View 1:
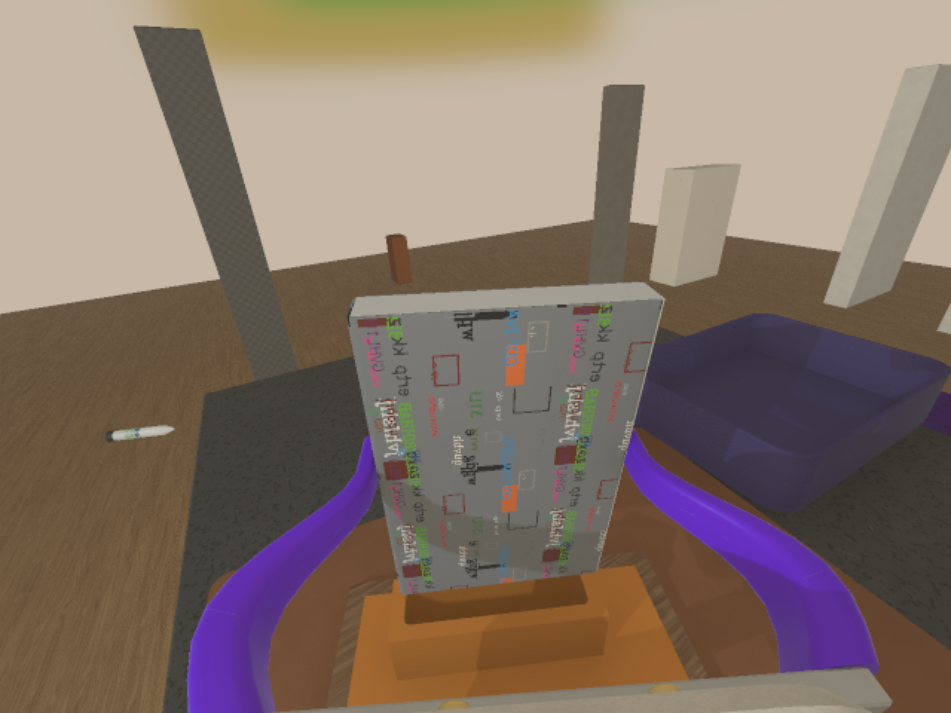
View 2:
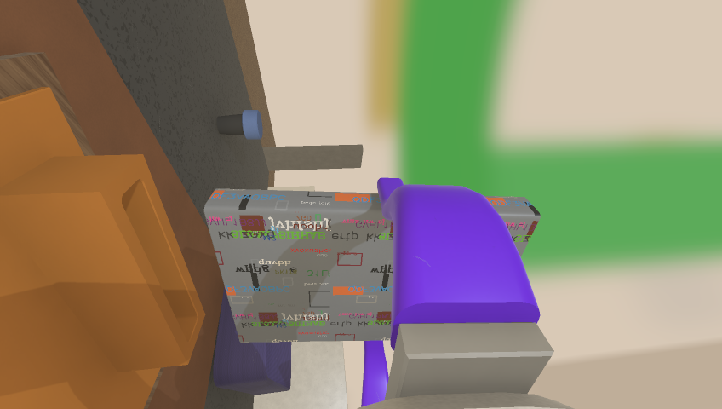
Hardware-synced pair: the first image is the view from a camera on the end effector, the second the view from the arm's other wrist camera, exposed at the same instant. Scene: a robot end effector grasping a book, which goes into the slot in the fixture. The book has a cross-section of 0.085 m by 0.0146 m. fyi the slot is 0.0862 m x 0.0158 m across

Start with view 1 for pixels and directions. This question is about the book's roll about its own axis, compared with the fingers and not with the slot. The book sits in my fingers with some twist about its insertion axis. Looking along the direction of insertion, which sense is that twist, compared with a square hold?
Counterclockwise

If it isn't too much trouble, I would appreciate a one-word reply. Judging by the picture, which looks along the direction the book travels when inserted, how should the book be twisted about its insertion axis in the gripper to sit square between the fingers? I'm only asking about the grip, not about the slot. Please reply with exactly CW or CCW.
CW

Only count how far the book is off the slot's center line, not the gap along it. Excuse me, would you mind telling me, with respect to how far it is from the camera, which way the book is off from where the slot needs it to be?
Too near the camera

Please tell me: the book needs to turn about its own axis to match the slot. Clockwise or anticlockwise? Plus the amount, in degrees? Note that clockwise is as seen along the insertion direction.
1.3° clockwise

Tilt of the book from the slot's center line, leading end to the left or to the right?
left

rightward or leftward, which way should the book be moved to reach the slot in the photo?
leftward

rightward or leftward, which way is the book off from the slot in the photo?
rightward

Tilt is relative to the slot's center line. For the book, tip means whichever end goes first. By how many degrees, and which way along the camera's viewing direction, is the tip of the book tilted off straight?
4.4° away from the camera
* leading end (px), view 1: [498, 567]
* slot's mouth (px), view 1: [495, 596]
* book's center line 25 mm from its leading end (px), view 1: [499, 531]
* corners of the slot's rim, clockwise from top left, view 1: [406, 591], [578, 571], [589, 602], [404, 624]
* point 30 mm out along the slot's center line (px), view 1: [493, 554]
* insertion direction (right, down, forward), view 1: [0.05, 0.89, 0.45]
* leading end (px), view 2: [229, 275]
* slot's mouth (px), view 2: [168, 270]
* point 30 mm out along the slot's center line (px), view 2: [237, 265]
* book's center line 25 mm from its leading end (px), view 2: [285, 275]
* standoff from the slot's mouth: 27.1 mm
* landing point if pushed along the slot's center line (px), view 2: [165, 280]
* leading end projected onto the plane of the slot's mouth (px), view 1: [500, 605]
